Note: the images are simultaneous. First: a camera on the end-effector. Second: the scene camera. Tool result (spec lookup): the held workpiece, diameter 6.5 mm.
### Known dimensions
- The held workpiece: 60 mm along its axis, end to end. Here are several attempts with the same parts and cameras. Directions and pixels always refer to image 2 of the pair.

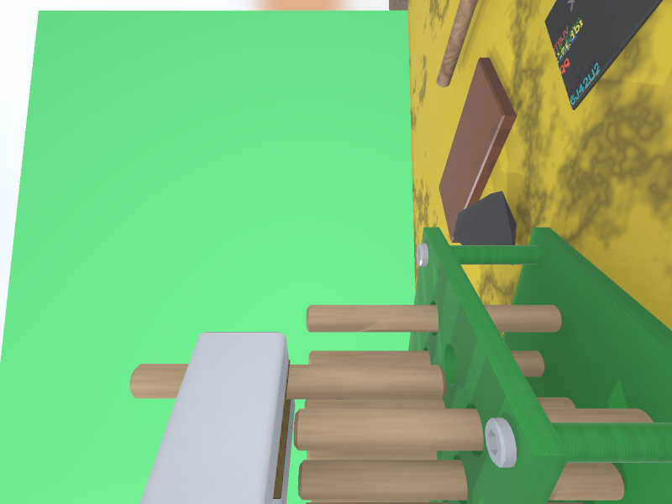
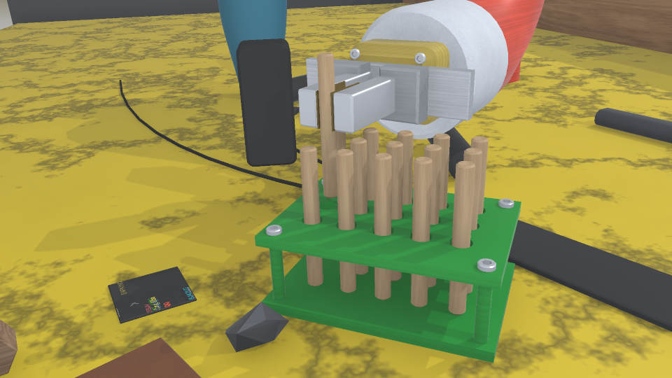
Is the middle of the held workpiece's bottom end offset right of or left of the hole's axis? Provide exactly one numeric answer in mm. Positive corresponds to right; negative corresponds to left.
2.0
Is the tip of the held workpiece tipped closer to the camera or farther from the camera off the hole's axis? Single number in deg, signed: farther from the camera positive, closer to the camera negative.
0.4
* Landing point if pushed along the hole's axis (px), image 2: (331, 201)
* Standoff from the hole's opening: 2.7 mm

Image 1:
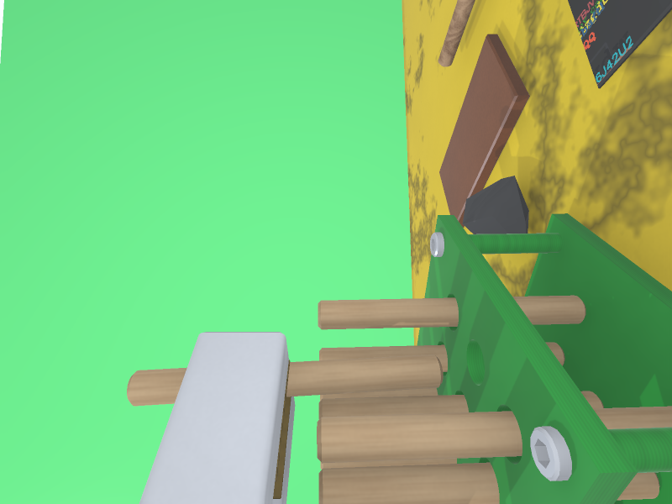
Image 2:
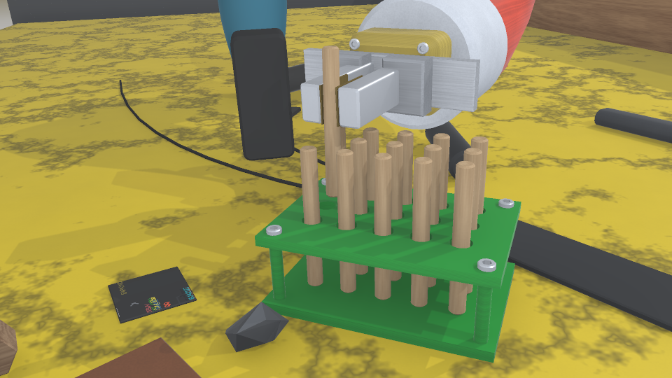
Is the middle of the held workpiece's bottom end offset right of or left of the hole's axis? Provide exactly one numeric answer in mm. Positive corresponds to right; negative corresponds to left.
3.2
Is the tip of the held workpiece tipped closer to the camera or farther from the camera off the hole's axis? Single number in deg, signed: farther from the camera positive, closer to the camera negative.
-2.3
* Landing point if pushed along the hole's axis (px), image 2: (334, 208)
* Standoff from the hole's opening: 6.0 mm
